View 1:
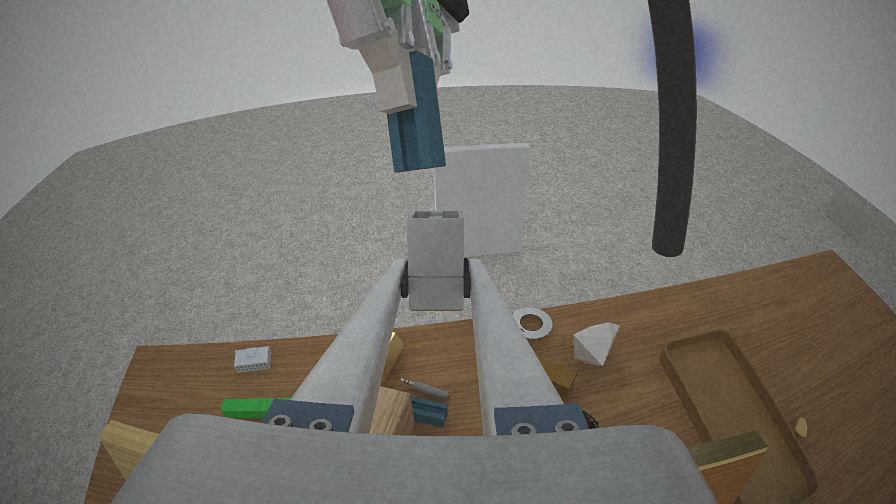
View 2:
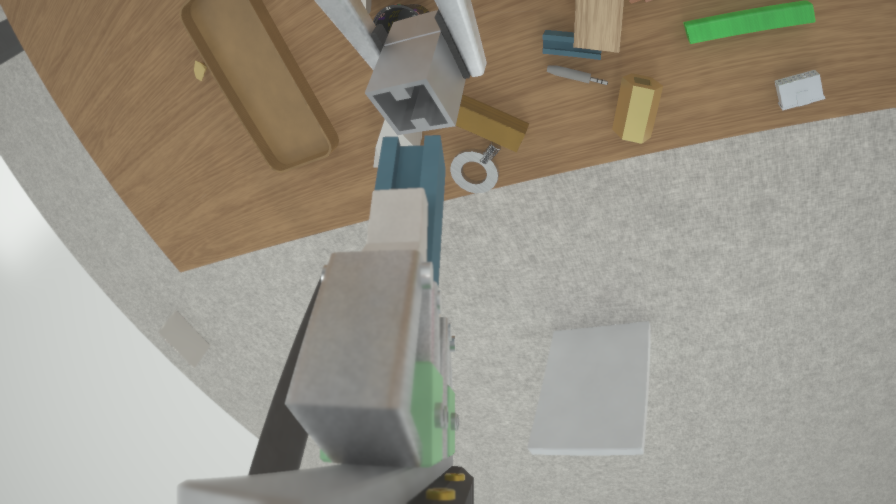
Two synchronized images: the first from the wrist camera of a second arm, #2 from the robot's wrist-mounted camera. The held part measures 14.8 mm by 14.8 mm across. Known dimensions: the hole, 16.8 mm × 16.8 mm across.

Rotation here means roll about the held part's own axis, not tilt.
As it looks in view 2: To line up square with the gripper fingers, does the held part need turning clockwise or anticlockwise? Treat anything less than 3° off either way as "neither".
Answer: neither

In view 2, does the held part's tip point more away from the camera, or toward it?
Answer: Away
